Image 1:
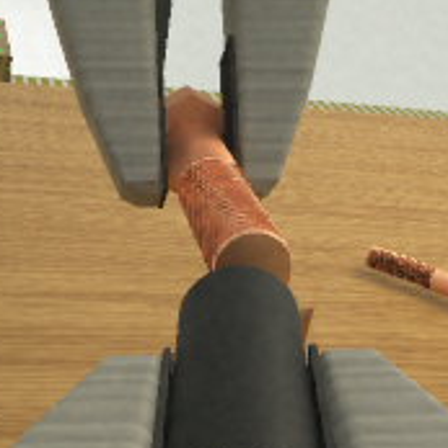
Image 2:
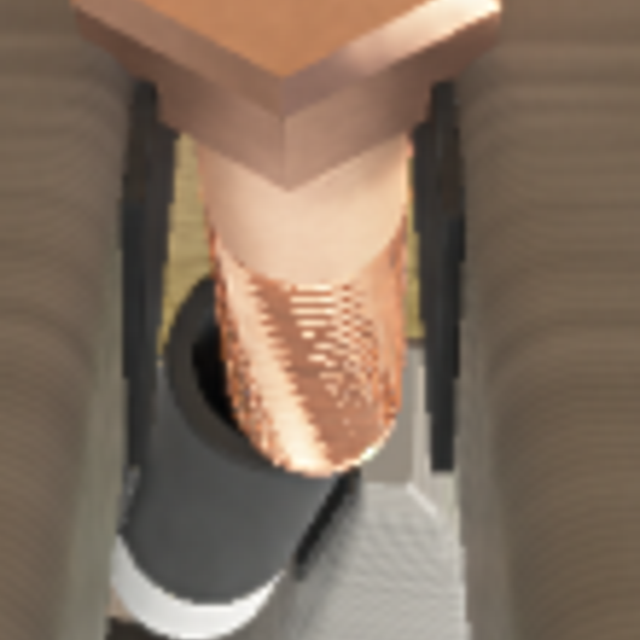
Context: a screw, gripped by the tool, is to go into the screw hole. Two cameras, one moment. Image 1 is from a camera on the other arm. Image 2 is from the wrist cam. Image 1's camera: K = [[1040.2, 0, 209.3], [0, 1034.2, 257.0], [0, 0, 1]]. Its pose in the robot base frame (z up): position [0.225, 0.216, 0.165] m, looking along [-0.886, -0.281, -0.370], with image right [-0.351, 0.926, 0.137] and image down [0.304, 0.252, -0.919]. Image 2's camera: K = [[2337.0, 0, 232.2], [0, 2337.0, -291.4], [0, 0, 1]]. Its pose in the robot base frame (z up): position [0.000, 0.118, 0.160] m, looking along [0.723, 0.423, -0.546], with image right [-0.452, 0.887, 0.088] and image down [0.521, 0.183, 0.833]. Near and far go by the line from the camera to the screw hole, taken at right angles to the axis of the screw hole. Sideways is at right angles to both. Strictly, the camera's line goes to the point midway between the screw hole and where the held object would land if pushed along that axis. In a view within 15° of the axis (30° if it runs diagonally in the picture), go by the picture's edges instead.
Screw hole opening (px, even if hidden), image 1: (238, 319)
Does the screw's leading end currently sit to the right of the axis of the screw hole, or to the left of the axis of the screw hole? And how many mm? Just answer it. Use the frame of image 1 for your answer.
Right, 2 mm
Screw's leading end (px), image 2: (317, 391)
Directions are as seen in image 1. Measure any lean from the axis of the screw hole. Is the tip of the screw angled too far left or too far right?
Too far right
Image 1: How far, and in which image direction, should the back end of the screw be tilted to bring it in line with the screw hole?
10° to the right
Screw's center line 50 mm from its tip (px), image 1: (192, 151)
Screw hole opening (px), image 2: (276, 358)
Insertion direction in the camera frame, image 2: [-0.12, 0.54, 0.84]
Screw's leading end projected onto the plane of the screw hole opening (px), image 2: (302, 420)
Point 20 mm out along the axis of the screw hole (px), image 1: (236, 251)
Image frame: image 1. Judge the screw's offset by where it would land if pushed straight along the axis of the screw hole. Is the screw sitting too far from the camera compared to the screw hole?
No
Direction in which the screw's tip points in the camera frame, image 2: [0.05, 0.56, 0.83]
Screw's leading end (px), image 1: (253, 268)
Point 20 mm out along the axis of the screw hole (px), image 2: (326, 245)
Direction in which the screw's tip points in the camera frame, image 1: [0.16, 0.37, -0.92]
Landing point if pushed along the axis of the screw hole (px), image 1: (254, 290)
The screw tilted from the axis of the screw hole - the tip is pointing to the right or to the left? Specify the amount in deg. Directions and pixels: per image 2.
Right, 9 degrees
